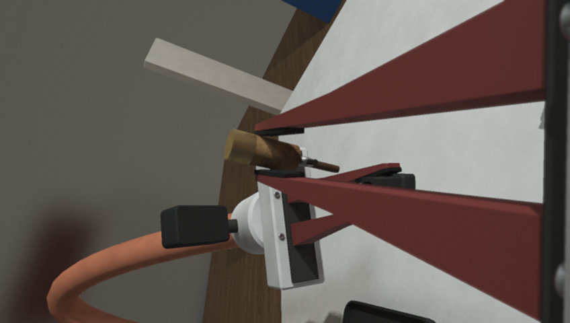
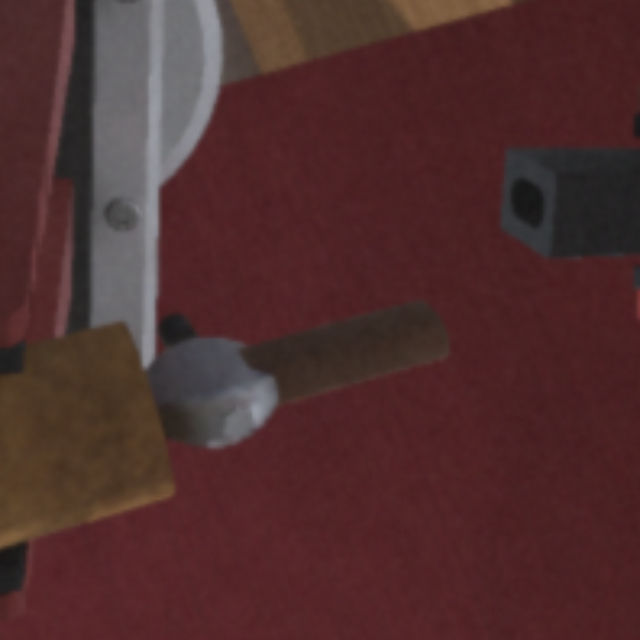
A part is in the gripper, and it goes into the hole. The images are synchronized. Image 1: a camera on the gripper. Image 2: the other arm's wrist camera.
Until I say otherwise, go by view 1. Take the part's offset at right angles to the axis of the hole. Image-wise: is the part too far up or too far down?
Too far up
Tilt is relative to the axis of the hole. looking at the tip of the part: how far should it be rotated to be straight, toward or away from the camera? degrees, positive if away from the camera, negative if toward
-2°
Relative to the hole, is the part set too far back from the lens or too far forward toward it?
Too far back from the lens, 9.3 mm.
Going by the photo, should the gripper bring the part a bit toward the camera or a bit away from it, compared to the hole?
A bit toward the camera, 9.3 mm.
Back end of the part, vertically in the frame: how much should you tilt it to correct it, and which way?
13°, down
